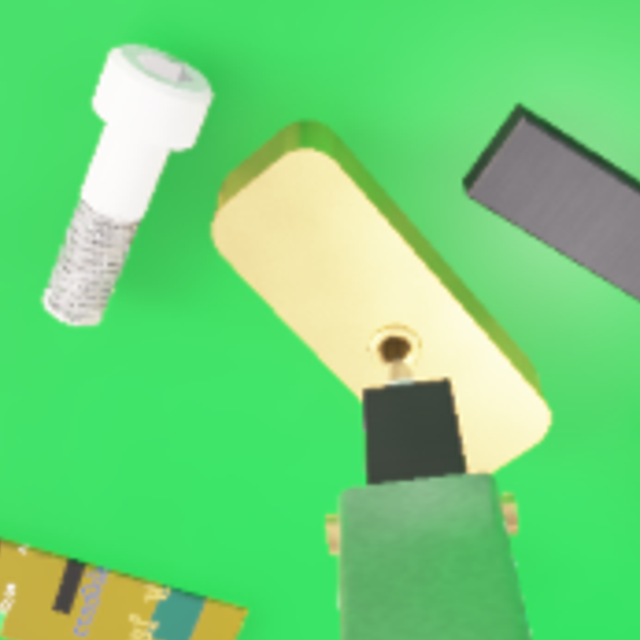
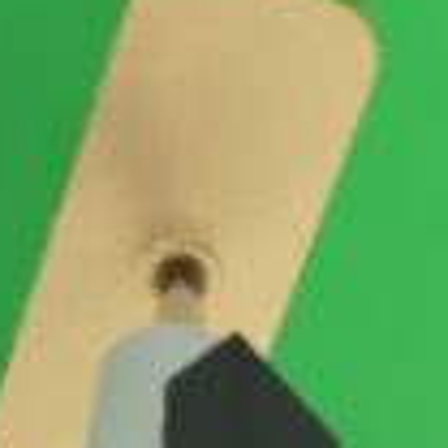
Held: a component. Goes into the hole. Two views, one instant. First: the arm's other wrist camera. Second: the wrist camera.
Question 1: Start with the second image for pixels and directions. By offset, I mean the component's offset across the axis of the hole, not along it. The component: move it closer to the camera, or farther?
Farther

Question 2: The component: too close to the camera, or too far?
Too close

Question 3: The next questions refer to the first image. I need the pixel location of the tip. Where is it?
[398, 358]

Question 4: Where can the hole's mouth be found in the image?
[395, 351]

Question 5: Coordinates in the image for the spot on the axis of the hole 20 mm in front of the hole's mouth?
[401, 407]

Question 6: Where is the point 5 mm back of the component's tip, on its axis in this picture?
[399, 370]

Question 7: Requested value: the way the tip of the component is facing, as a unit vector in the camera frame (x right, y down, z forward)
[0.03, -0.52, 0.85]

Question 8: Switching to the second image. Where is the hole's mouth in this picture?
[178, 282]

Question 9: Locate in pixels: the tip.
[181, 280]

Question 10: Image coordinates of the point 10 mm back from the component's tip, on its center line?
[177, 327]

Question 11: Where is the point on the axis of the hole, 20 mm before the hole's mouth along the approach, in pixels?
[173, 379]

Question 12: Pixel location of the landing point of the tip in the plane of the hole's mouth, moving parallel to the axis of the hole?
[182, 275]

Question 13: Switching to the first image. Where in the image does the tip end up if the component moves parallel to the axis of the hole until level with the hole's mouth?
[397, 355]
